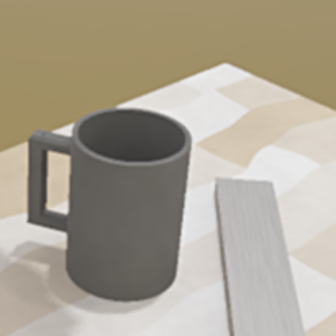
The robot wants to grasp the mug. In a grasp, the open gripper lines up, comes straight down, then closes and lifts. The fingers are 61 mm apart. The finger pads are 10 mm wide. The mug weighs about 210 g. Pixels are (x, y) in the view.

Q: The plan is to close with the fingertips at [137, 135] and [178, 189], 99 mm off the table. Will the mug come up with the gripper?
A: No.
